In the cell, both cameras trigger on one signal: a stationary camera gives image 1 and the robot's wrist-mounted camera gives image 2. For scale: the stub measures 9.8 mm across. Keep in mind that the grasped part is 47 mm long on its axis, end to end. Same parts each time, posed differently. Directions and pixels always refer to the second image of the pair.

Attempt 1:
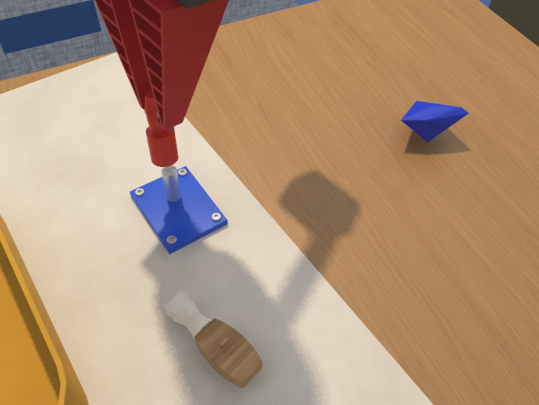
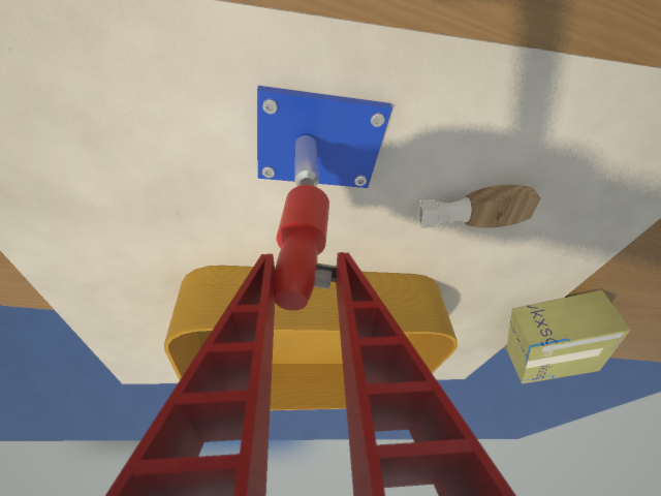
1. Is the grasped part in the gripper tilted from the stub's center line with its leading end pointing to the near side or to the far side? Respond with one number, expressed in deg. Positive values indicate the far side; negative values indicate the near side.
5
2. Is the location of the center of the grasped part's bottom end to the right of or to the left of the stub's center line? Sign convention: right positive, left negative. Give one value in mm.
0.1
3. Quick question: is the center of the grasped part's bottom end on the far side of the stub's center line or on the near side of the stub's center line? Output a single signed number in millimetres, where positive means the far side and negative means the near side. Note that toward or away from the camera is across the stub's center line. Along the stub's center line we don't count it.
1.4
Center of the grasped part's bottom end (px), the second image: (307, 203)
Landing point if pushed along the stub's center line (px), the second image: (307, 186)
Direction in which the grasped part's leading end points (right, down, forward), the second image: [0.05, -0.69, 0.72]

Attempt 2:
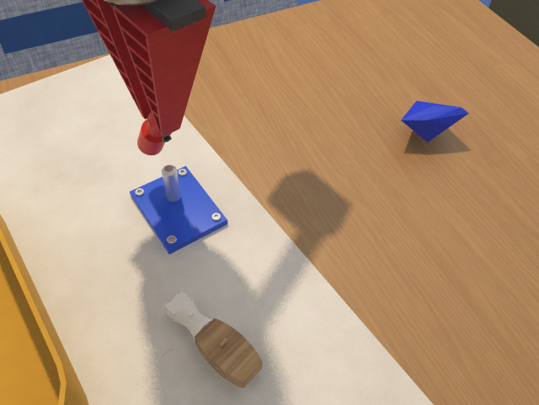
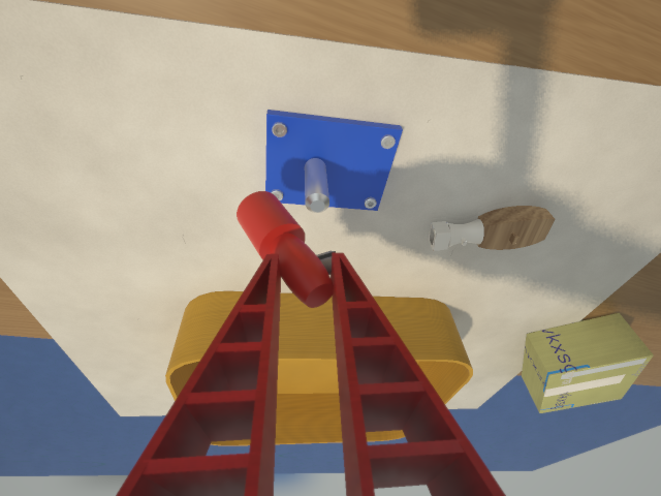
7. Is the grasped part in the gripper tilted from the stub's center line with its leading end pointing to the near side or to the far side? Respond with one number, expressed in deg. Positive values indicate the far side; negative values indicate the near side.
4
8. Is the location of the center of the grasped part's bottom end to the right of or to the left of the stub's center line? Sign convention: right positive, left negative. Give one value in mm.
-22.6
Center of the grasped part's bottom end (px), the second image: (258, 210)
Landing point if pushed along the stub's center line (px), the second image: (259, 204)
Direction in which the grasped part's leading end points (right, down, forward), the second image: [-0.52, -0.60, 0.61]

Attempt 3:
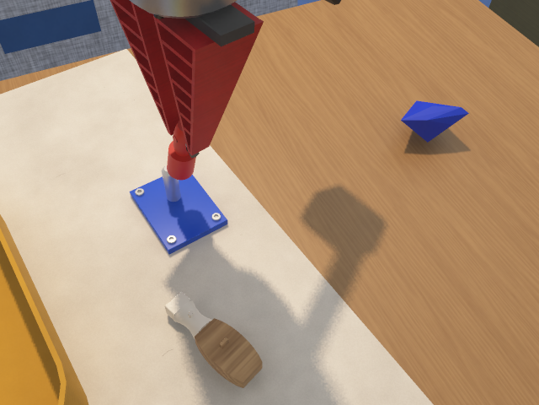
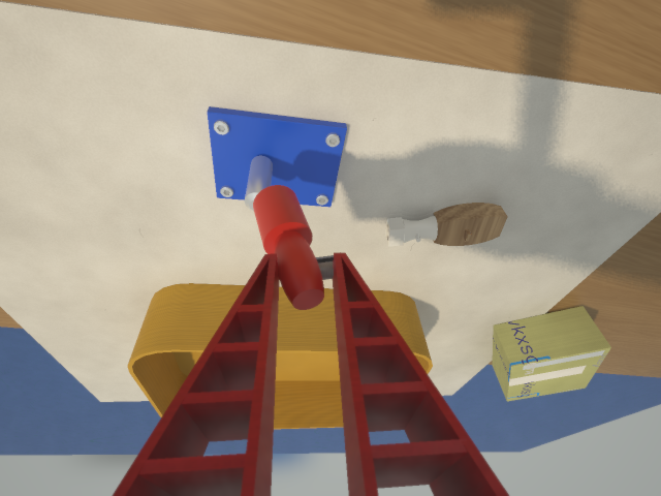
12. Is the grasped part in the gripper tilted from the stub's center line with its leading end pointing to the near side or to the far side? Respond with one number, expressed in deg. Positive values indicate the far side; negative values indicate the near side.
5
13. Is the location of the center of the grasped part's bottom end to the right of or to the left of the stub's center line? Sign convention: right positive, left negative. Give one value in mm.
7.1
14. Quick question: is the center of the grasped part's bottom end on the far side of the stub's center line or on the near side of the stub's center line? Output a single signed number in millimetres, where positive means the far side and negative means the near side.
-5.4
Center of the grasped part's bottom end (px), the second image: (275, 203)
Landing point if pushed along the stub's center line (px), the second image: (275, 197)
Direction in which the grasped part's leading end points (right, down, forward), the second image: [-0.31, -0.68, 0.66]

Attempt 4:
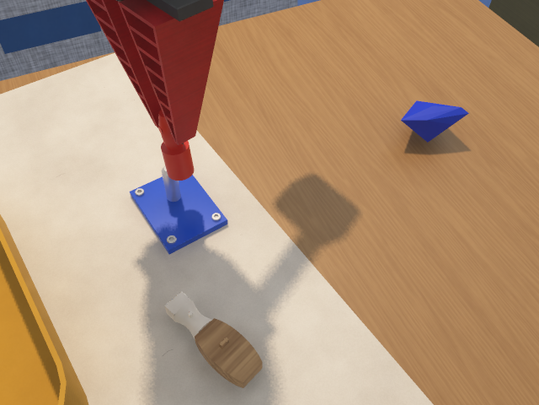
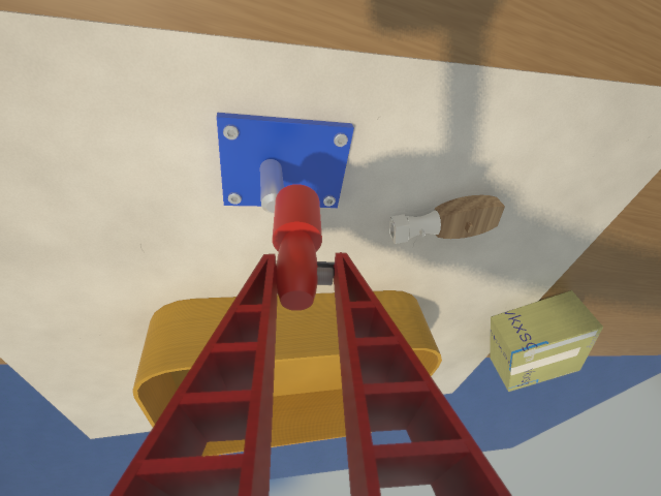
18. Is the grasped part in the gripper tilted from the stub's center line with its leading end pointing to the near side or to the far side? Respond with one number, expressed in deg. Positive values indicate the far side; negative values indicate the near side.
0
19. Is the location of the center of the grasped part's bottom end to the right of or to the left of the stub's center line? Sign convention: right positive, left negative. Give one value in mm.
9.4
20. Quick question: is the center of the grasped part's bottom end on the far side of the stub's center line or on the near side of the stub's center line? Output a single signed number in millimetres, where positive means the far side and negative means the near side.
-2.9
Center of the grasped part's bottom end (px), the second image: (297, 202)
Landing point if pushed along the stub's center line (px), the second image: (296, 198)
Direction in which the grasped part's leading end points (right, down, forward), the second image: [-0.07, -0.70, 0.71]

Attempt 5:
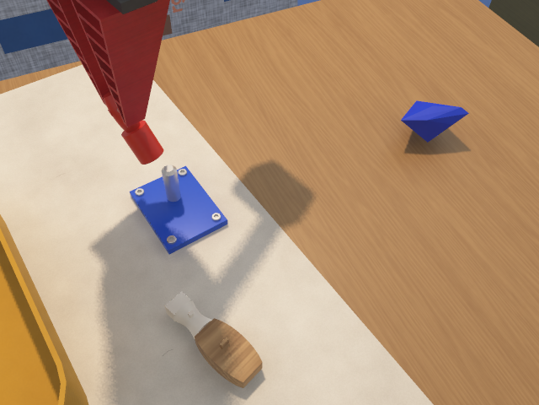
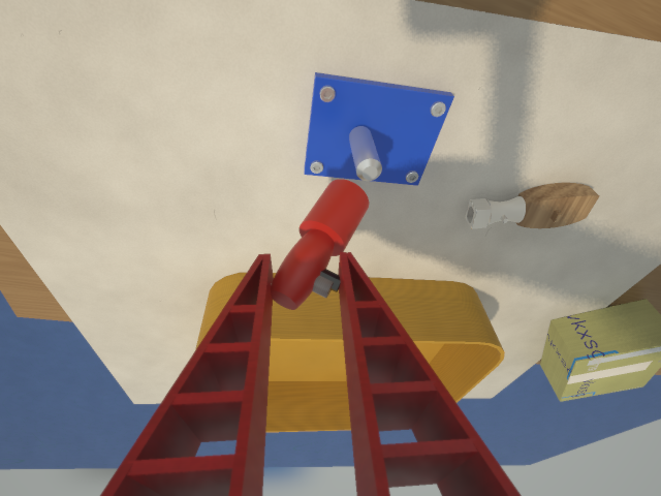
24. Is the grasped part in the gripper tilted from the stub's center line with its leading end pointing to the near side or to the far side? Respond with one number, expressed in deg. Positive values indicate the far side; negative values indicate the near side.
-1
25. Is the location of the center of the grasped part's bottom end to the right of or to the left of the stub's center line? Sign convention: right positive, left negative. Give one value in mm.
-9.9
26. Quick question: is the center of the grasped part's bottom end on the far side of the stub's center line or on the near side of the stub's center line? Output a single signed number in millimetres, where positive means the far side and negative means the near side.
2.8
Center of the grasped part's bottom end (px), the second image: (347, 197)
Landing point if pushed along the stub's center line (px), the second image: (345, 185)
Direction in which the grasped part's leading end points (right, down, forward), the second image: [0.44, -0.73, 0.53]

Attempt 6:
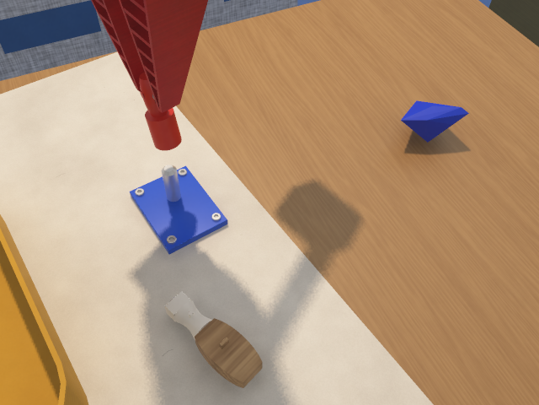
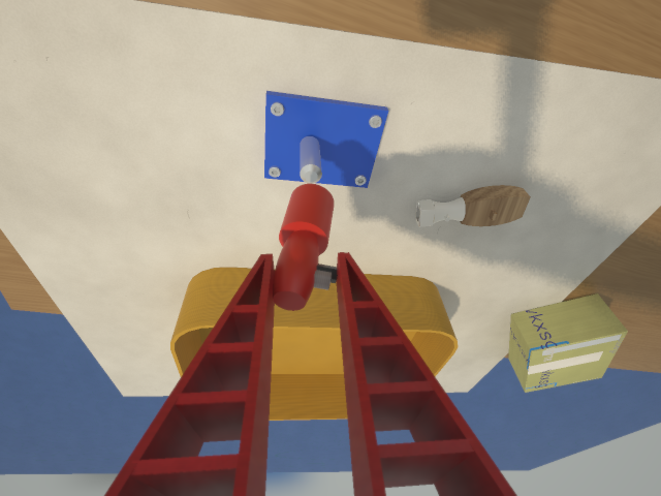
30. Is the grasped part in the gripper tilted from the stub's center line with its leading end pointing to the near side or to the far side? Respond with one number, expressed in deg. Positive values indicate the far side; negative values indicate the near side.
-1
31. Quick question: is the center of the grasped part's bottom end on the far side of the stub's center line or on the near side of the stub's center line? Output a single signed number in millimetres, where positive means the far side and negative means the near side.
-2.8
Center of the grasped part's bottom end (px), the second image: (312, 201)
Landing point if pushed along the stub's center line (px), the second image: (311, 171)
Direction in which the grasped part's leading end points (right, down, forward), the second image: [0.10, -0.71, 0.70]
